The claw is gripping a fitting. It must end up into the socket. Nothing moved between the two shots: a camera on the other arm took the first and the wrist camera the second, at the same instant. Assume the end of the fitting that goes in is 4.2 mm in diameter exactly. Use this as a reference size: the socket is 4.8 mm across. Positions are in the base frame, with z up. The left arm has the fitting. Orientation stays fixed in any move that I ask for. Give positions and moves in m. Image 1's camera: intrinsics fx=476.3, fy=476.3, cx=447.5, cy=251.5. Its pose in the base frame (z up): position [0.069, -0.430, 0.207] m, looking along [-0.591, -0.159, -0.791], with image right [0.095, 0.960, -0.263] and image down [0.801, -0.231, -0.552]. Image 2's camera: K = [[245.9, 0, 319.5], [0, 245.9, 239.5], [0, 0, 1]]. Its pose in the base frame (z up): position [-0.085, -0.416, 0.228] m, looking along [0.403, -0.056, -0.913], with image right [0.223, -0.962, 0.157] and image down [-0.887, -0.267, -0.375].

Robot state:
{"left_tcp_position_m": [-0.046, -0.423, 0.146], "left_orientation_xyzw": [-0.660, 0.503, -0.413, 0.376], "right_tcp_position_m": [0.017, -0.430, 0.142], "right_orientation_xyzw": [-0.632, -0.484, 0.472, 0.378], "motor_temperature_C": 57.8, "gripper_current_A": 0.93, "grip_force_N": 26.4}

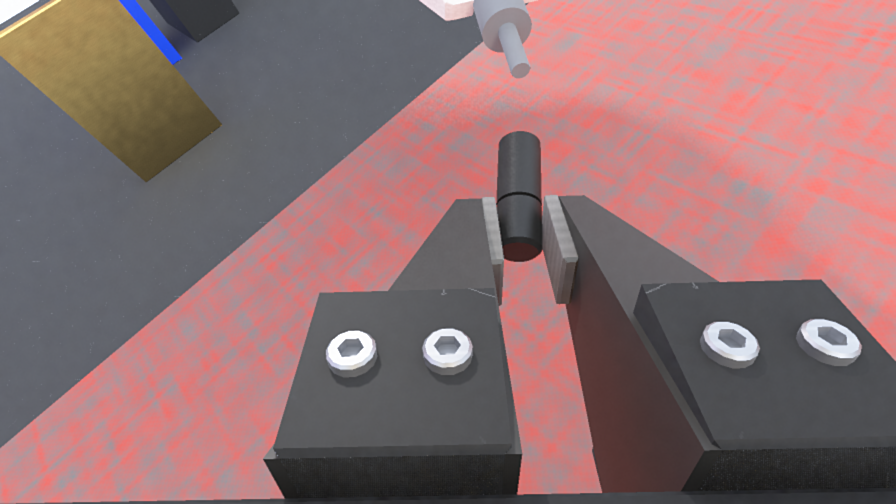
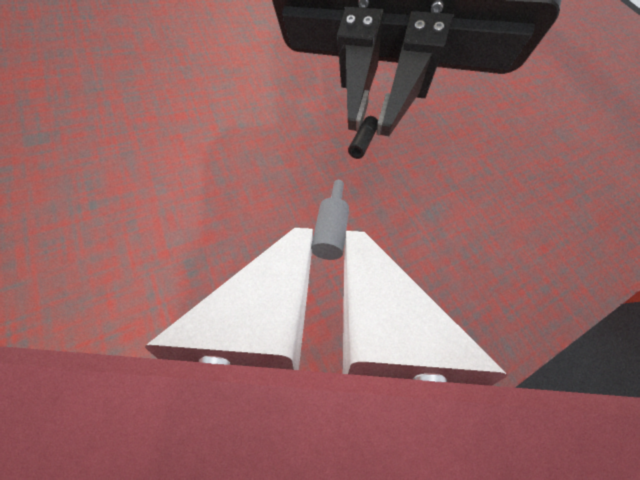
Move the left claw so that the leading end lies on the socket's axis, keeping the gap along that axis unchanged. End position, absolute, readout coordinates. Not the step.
[-0.046, -0.423, 0.146]
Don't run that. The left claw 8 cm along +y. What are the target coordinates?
[-0.046, -0.343, 0.146]
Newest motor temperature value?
57.8 C
